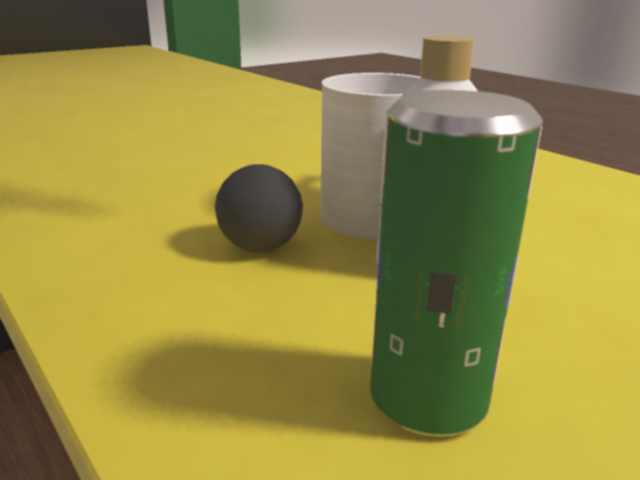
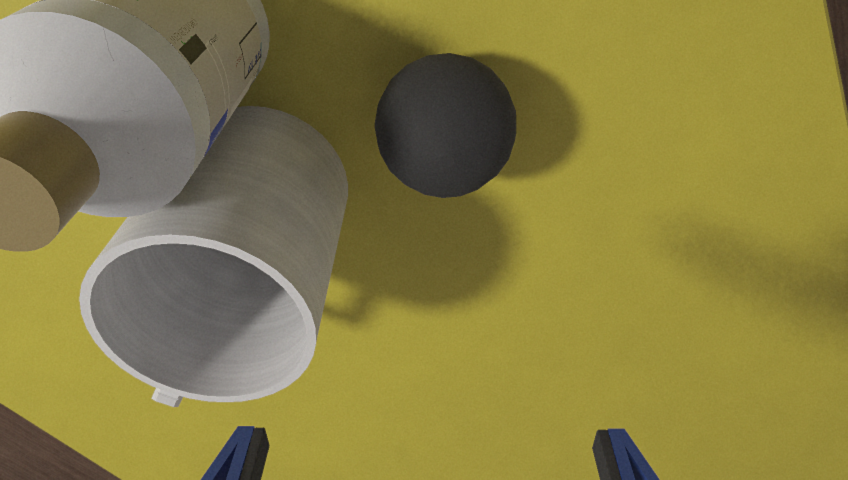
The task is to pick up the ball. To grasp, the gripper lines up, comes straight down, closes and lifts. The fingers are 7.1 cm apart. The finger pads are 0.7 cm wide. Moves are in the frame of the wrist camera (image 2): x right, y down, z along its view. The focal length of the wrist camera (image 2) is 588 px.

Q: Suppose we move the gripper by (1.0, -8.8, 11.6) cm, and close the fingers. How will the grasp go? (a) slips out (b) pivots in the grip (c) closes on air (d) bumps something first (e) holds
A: e

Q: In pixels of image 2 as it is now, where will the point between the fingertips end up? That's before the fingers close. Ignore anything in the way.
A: (450, 130)

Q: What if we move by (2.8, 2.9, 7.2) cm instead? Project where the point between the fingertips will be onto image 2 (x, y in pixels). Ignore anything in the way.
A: (509, 452)

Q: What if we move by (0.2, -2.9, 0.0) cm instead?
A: (441, 303)
